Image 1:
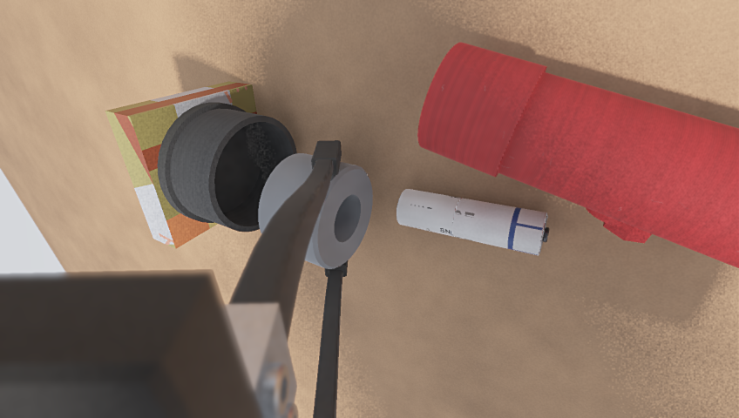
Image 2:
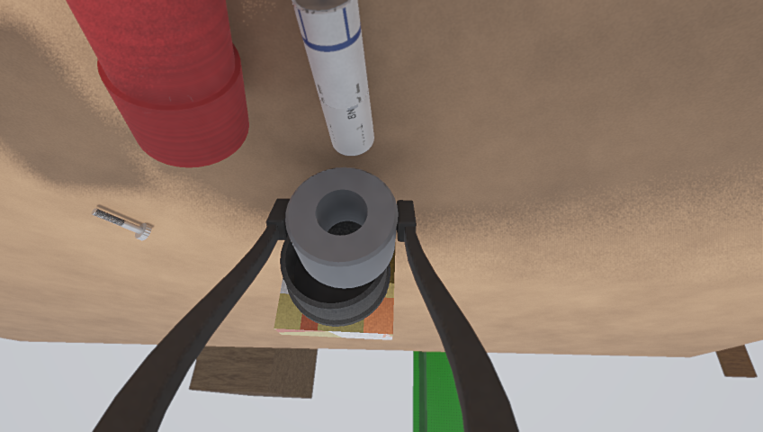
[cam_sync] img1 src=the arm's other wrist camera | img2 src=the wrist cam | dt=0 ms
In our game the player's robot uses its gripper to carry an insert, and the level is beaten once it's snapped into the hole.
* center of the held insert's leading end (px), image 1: (294, 202)
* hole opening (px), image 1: (259, 175)
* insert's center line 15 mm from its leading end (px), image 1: (326, 211)
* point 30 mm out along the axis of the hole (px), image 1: (319, 192)
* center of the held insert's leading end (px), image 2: (346, 240)
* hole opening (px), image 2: (334, 254)
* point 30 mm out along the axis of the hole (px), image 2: (325, 224)
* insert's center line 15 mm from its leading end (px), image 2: (343, 224)
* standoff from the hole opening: 18.0 mm
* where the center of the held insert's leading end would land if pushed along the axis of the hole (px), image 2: (349, 257)
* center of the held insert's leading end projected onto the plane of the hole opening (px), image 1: (260, 191)
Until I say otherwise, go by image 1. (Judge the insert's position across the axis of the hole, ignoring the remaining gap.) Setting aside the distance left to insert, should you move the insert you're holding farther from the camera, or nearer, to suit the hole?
Nearer
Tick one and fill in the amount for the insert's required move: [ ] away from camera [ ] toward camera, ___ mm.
Toward camera, 3.4 mm
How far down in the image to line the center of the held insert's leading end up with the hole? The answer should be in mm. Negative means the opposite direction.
-6.1
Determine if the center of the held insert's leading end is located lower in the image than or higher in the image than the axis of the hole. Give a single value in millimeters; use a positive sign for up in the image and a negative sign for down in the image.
-6.1
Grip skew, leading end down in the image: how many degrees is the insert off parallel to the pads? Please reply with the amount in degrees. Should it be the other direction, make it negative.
0
